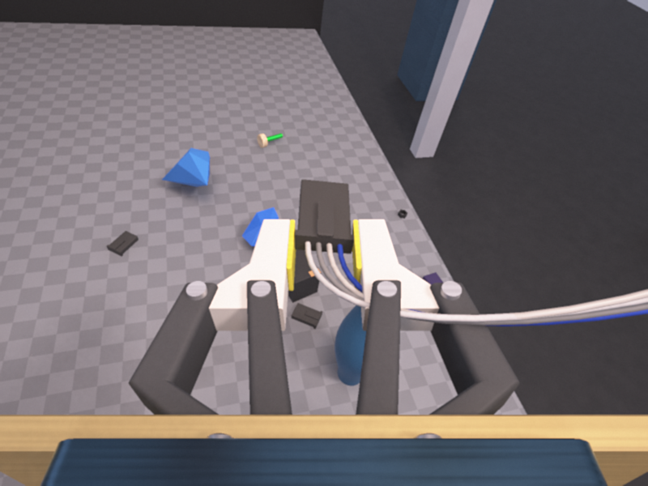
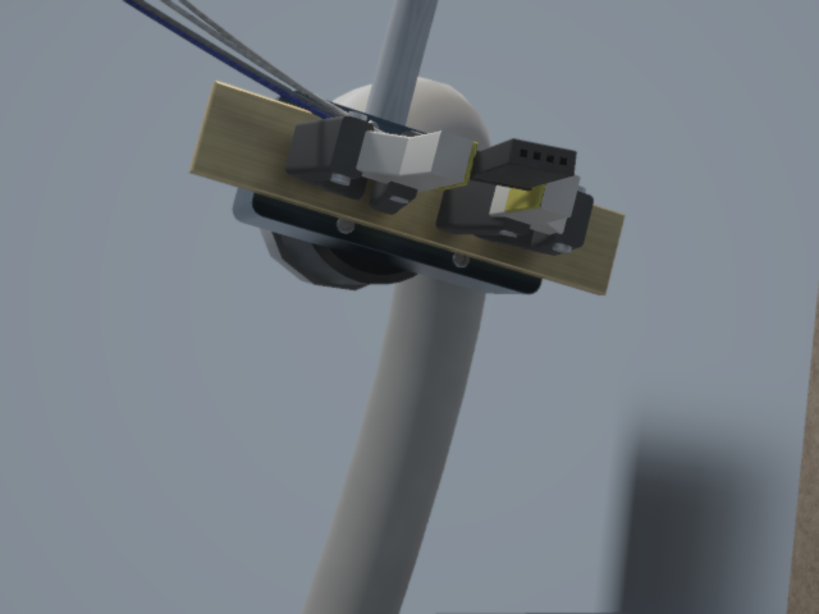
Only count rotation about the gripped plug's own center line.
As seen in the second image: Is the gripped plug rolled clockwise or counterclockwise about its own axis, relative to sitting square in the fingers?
Counterclockwise
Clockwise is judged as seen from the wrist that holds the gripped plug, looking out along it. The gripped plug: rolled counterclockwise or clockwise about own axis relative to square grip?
Clockwise
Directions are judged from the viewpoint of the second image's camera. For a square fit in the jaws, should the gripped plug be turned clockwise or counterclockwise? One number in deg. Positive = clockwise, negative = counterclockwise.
+7.0
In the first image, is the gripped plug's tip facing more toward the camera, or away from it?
Away
